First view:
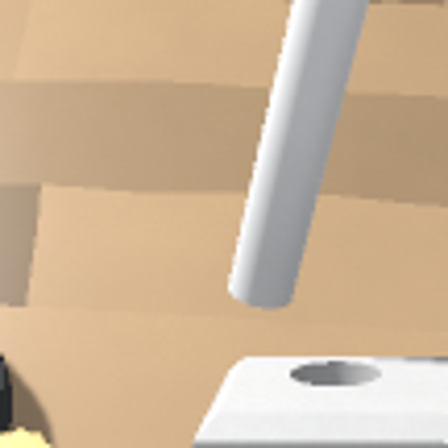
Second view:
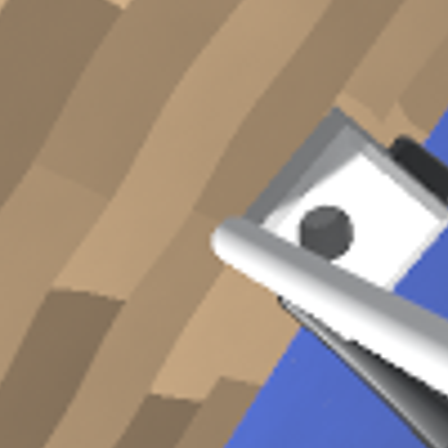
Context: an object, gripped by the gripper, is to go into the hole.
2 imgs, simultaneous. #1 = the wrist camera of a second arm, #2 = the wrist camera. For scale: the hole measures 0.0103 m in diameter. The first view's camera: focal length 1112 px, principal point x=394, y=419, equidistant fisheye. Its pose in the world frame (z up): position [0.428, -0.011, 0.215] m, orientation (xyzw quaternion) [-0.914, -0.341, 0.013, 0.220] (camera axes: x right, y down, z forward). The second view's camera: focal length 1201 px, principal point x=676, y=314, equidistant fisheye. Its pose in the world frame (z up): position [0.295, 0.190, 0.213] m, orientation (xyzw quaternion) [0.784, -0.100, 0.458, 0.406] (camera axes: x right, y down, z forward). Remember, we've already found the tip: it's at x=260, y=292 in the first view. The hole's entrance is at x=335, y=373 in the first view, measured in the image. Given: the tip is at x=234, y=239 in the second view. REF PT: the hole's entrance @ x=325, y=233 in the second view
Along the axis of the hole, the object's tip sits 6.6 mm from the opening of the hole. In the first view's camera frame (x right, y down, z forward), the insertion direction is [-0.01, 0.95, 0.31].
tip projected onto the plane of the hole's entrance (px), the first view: x=261, y=344
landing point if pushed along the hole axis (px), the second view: x=234, y=230
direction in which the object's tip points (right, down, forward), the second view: [-0.66, -0.25, 0.70]
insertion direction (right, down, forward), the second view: [-0.35, -0.31, 0.88]
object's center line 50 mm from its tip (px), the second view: x=368, y=314
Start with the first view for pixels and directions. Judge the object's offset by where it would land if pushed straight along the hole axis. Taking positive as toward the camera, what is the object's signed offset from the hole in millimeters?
-13.9 mm
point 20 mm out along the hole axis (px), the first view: x=334, y=194
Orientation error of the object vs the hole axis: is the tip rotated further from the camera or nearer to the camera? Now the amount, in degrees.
further, 17°
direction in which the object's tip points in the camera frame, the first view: [-0.26, 0.81, 0.53]
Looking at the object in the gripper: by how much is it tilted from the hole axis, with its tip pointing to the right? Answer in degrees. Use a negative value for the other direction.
-13
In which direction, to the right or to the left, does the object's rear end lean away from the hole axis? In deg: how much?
right, 13°
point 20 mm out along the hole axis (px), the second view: x=335, y=263
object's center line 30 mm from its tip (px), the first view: x=316, y=59
